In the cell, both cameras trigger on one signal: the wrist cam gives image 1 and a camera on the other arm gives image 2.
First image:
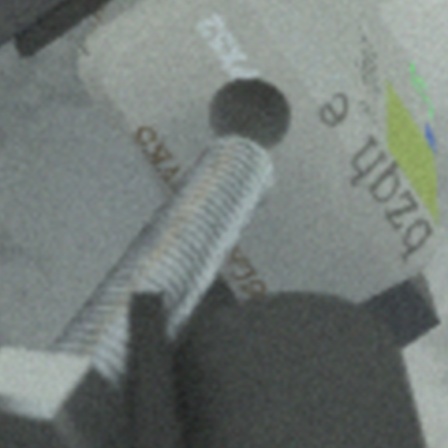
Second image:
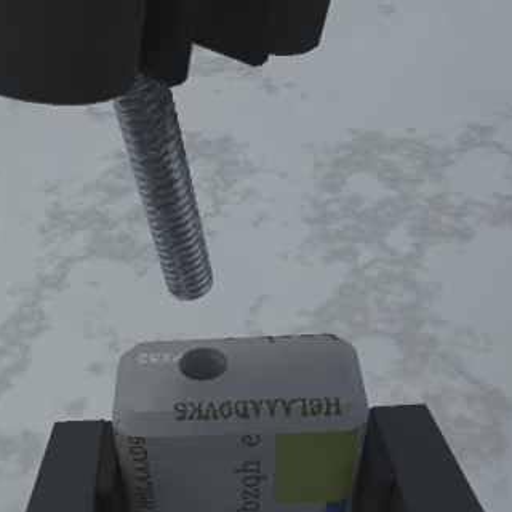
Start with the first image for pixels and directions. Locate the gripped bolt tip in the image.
(237, 170)
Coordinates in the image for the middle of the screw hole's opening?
(249, 115)
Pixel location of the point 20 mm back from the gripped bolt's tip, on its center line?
(140, 305)
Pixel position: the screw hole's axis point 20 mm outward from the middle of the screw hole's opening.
(225, 238)
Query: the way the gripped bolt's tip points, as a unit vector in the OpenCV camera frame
[0.42, -0.38, 0.83]
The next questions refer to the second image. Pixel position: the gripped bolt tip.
(190, 284)
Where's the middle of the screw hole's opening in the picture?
(203, 363)
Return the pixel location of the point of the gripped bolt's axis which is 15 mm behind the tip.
(165, 185)
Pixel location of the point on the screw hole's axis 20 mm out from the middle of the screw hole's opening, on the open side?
(195, 232)
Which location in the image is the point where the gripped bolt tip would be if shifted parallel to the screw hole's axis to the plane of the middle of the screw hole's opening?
(195, 360)
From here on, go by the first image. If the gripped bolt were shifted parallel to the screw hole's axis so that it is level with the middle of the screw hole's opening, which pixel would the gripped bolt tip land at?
(251, 101)
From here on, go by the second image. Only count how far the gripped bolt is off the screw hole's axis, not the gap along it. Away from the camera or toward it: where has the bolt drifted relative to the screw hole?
Away from it
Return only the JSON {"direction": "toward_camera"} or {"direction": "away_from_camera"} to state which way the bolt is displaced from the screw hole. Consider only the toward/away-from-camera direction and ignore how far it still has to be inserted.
{"direction": "away_from_camera"}
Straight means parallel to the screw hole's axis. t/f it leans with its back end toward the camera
true
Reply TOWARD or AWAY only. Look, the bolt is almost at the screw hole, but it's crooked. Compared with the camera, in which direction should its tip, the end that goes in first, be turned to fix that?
TOWARD
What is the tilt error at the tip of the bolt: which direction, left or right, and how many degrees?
Right, 8°
